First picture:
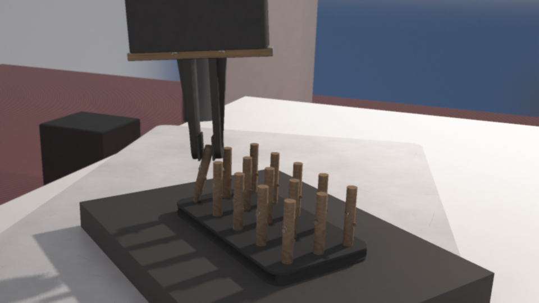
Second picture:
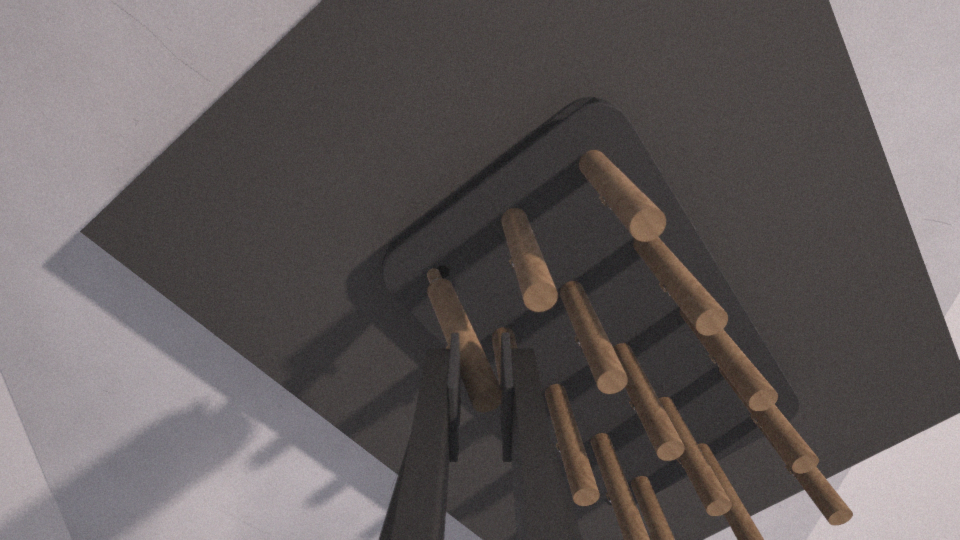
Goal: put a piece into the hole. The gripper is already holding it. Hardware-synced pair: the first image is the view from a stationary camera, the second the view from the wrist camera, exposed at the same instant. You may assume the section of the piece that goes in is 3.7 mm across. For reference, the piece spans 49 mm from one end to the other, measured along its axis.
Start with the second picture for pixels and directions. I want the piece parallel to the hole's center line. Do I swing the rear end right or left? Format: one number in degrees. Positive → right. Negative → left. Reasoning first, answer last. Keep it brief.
Tip at (432, 273)
30 mm back along its center line: (463, 342)
If it were straight, that would be at (432, 334)
The difference has a component of 30.6 px right
At about 4.2 px/mm, that's 30.6 / 4.2 = 7.3 mm
Its rear end leans asin(7.3 / 30) = 14° that way, so its tip points left
Answer: -14
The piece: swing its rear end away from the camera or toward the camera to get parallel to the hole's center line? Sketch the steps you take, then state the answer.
Tip at (432, 273)
30 mm back along its center line: (463, 342)
If it were straight, that would be at (432, 334)
The difference has a component of 11.2 px away from the camera
At about 3.44 px/mm, that's 11.2 / 3.44 = 3.3 mm
Its rear end leans asin(3.3 / 30) = 6° that way, so its tip points toward the camera
Answer: toward
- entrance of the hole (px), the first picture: (198, 202)
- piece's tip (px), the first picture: (195, 201)
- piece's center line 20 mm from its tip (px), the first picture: (201, 179)
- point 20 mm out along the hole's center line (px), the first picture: (198, 178)
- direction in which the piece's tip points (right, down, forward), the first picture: [-0.27, 0.88, 0.39]
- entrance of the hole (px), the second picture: (442, 272)
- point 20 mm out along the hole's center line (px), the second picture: (443, 309)
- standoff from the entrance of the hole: 0.6 mm
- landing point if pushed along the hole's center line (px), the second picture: (432, 272)
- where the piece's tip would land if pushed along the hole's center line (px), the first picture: (195, 202)
